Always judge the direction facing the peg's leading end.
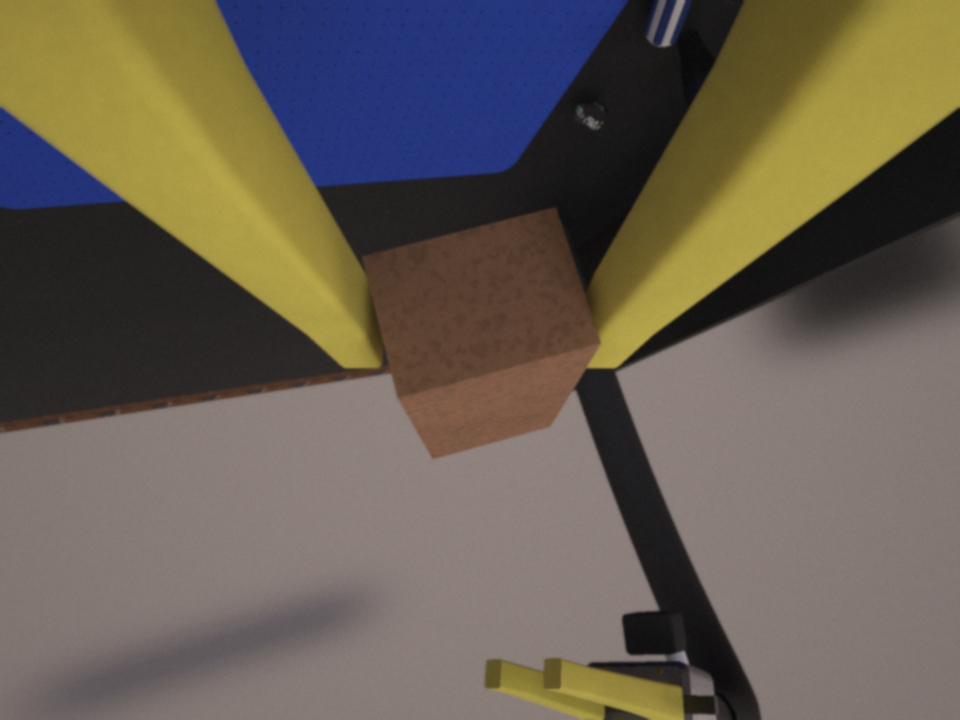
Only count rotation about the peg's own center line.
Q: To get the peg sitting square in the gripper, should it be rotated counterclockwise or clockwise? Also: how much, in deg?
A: 16 degrees counterclockwise
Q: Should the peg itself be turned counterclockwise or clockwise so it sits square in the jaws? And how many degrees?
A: 16 degrees counterclockwise
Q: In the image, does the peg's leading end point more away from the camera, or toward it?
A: Away
